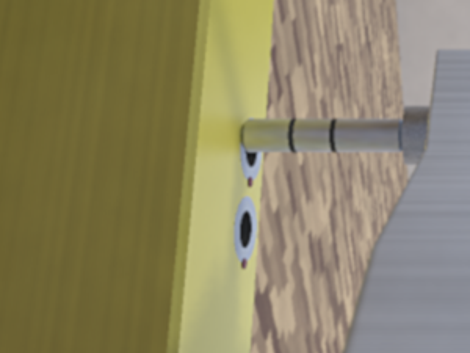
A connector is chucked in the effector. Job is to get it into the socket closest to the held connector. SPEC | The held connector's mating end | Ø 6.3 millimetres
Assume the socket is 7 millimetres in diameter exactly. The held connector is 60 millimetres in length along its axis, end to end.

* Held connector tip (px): x=244, y=135
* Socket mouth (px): x=251, y=149
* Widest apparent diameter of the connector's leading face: 24 px
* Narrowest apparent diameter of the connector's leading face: 8 px
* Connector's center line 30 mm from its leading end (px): x=405, y=135
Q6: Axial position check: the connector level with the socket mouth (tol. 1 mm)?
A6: Yes
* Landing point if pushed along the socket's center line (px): x=243, y=135
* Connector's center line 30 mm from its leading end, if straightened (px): x=405, y=134
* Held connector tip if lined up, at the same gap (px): x=252, y=149
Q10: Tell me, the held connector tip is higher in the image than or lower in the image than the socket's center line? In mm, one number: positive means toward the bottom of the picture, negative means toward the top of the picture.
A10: -2.7
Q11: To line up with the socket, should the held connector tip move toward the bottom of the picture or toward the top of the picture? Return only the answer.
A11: Down
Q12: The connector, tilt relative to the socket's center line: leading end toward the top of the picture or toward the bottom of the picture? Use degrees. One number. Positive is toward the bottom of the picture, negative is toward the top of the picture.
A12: 0
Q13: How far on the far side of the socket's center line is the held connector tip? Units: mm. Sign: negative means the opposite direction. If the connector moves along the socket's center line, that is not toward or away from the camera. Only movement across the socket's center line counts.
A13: -4.5
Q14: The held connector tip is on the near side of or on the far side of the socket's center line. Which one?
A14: Near side
